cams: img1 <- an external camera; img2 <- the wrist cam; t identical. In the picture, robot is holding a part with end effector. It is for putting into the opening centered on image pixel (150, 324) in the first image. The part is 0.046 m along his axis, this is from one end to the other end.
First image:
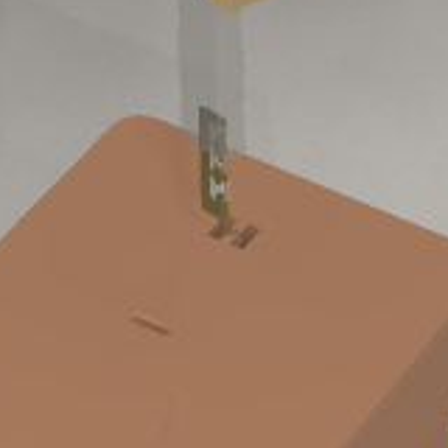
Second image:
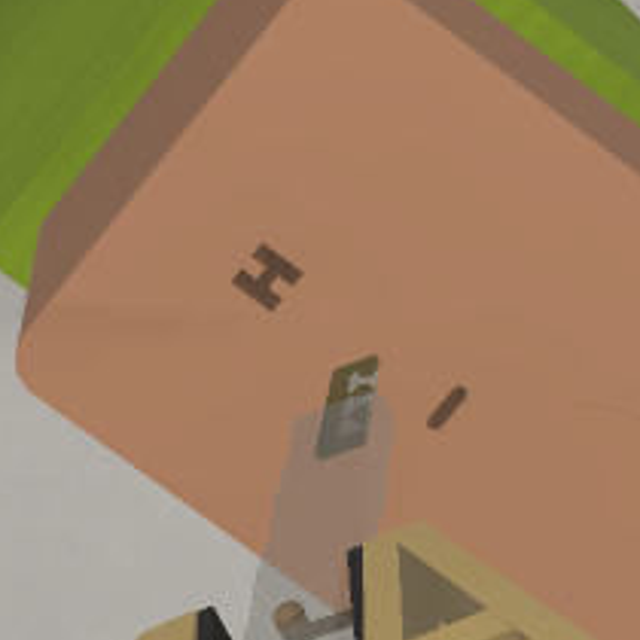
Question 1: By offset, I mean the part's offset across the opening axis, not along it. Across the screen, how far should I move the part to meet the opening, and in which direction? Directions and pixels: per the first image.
5 mm to the left
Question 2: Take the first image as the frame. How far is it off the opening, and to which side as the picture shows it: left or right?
5 mm to the right
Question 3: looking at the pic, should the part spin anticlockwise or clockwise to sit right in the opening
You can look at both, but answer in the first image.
anticlockwise
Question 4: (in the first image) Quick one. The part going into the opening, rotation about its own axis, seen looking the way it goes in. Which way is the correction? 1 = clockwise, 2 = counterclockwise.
2
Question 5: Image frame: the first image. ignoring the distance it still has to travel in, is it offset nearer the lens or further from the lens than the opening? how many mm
further from the lens, 9 mm
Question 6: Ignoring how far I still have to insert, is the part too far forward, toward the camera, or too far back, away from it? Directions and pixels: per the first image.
It's too far back.
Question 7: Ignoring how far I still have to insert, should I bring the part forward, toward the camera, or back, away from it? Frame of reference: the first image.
I should bring it forward.
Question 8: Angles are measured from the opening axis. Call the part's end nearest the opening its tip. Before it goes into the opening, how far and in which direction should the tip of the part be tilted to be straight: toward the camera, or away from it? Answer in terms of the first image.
9° away from the camera
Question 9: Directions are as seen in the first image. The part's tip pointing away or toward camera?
toward
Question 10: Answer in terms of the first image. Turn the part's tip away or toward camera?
away
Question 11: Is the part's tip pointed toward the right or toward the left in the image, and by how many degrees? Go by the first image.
Toward the right, 9°
